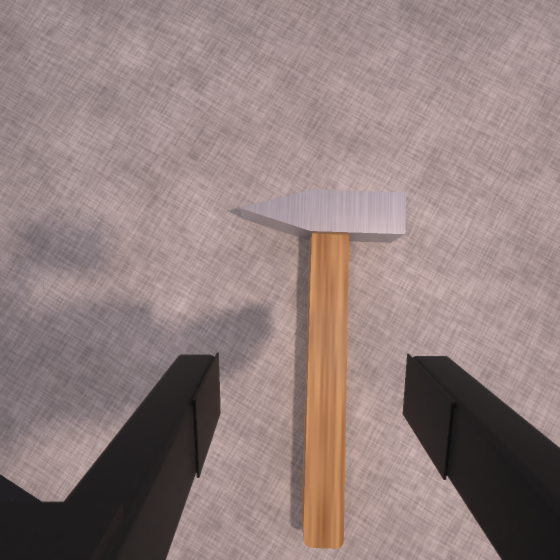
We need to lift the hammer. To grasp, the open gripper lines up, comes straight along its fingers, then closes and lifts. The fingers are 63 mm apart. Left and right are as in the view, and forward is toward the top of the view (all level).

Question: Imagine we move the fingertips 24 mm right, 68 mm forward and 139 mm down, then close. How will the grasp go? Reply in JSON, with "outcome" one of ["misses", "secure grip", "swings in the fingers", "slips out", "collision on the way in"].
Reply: {"outcome": "secure grip"}
